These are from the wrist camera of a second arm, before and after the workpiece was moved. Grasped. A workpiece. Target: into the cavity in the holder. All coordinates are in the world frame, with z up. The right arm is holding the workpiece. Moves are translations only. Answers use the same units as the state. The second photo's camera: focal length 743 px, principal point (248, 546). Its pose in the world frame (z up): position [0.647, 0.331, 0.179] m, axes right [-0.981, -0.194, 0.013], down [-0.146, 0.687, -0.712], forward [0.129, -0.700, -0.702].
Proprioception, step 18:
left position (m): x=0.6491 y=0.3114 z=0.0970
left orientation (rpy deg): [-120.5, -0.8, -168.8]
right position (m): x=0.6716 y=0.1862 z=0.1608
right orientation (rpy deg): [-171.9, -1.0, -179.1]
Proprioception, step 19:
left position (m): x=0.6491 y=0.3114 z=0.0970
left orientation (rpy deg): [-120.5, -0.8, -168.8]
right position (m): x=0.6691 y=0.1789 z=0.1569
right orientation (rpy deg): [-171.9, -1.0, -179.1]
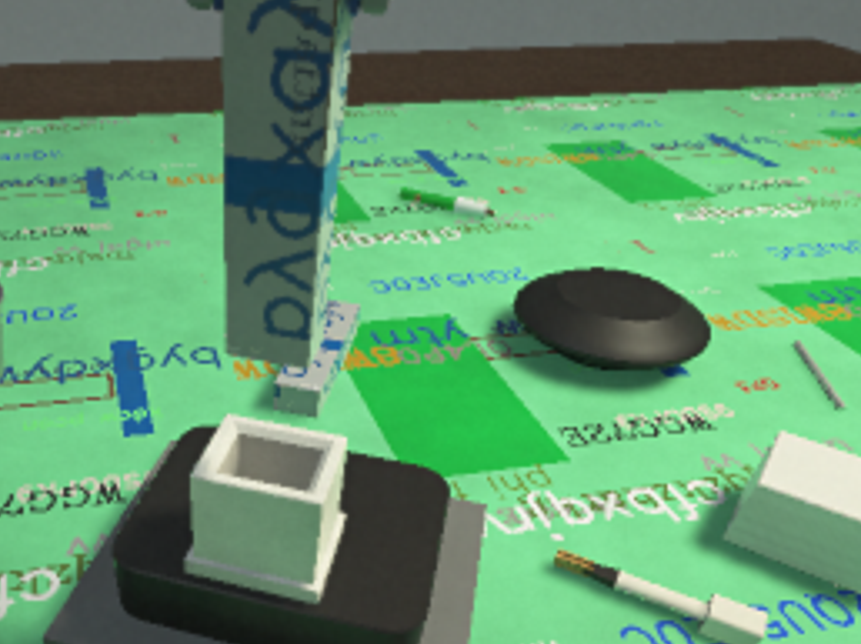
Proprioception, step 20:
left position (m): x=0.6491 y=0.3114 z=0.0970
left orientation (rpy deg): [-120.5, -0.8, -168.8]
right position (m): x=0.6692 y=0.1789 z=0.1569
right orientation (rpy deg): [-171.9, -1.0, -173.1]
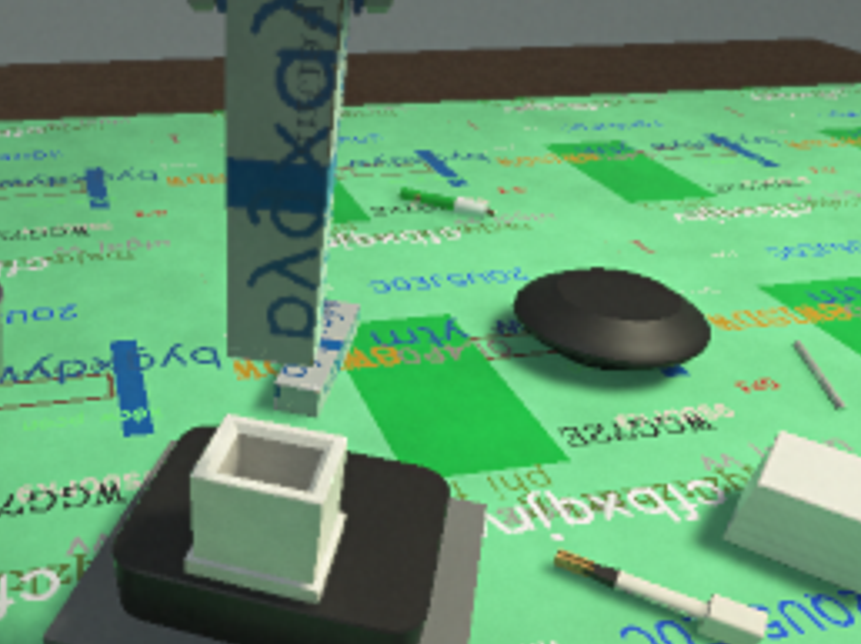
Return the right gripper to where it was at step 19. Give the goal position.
x=0.6691 y=0.1789 z=0.1569
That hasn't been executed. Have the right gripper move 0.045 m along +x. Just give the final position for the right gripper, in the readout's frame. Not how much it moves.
x=0.7142 y=0.1789 z=0.1569
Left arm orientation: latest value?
[-120.5, -0.8, -168.8]
